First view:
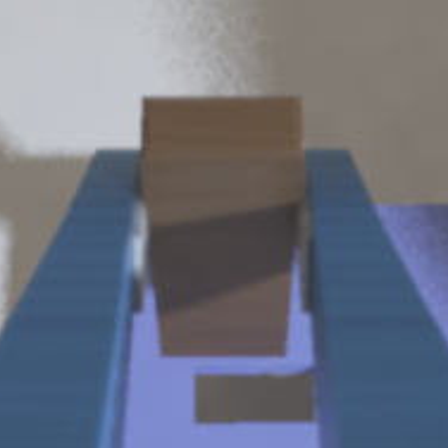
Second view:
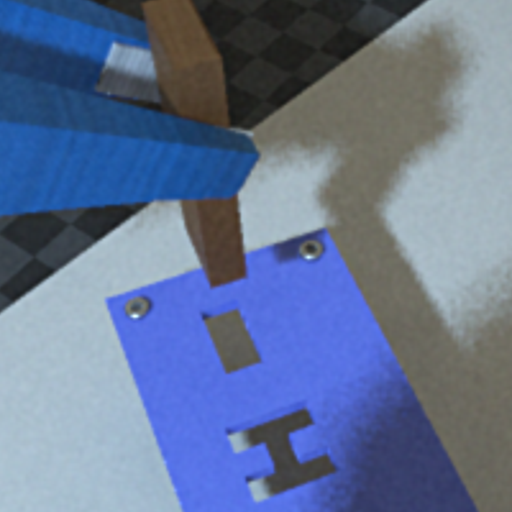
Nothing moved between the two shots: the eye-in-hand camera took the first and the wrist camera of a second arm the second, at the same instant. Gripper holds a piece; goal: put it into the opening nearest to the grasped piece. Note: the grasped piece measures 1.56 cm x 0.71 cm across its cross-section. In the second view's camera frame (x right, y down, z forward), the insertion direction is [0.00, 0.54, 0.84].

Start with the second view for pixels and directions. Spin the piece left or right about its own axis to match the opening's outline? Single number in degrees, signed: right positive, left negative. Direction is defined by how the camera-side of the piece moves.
1

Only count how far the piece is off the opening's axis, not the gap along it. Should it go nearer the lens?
Yes
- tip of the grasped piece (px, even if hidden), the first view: (223, 332)
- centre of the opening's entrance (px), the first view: (254, 394)
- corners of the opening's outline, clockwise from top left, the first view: (194, 365), (313, 364), (316, 422), (193, 423)
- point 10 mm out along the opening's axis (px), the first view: (255, 368)
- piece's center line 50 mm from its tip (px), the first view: (221, 138)
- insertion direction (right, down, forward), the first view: [0.00, 0.55, 0.84]
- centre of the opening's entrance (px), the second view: (231, 335)
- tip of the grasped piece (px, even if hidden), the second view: (216, 254)
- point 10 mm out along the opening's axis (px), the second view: (227, 307)
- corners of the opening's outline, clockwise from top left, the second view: (199, 311), (236, 299), (264, 361), (226, 374)
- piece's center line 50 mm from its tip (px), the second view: (182, 41)
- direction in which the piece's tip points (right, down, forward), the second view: [0.00, 0.54, 0.84]
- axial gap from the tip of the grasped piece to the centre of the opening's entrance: 21 mm
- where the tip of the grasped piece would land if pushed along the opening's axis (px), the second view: (226, 319)
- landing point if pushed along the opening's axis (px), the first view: (223, 391)

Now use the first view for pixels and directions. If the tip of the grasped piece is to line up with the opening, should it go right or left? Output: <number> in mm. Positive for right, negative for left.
4
